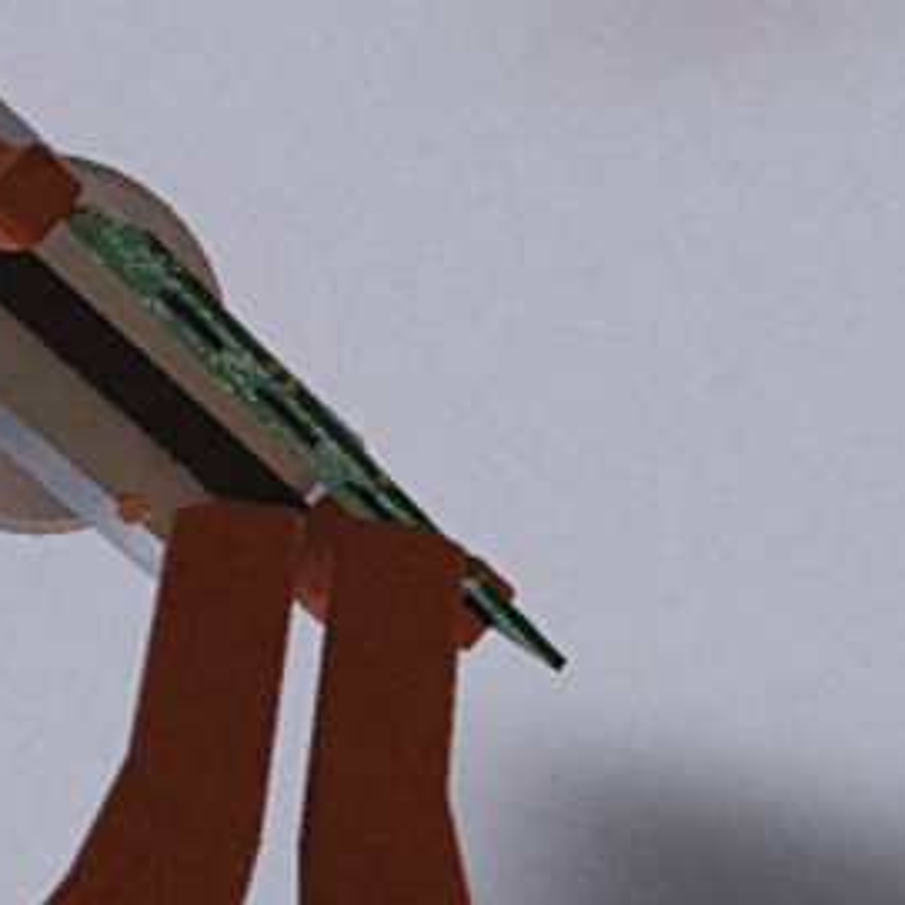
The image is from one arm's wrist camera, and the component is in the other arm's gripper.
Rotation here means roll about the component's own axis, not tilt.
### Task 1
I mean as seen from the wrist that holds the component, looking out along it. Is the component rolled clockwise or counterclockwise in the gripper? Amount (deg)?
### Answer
2° counterclockwise
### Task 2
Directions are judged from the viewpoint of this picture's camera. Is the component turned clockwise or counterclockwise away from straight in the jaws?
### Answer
Clockwise
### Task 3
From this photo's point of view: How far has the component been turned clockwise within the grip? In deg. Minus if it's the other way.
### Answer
2
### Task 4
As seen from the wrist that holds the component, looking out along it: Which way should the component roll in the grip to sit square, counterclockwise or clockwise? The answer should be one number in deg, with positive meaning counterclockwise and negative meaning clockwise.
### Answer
-2
